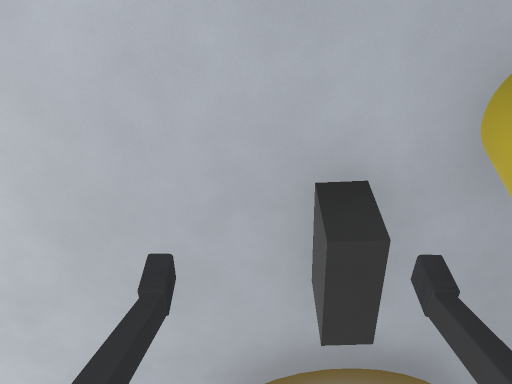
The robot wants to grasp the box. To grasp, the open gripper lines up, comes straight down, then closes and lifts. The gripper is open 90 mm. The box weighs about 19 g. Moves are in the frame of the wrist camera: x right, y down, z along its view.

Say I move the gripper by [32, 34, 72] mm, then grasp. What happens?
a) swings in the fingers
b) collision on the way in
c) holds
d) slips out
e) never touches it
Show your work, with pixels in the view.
Open fingertips: [258, 307] and [424, 308]
Their height above the table: 19 mm
Way in: clear.
The fingers overlap it by 25 mm from their tips.
Width at the pads: 25 mm
Once gripped, the pads press on it head-on.
Weight: about 19 g
Center of mass: [344, 263], 33 mm horizontally from the middle of where it's gripped
The pads can hold that.
Answer: c

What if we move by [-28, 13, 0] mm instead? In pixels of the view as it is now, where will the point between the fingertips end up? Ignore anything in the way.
[221, 302]

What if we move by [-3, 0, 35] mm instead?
[281, 253]

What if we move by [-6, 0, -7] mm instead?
[280, 270]

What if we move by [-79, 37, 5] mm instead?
[90, 359]

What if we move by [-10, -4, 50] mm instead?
[265, 242]

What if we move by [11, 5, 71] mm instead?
[303, 253]

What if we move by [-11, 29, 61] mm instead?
[262, 302]

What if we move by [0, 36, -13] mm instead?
[297, 377]
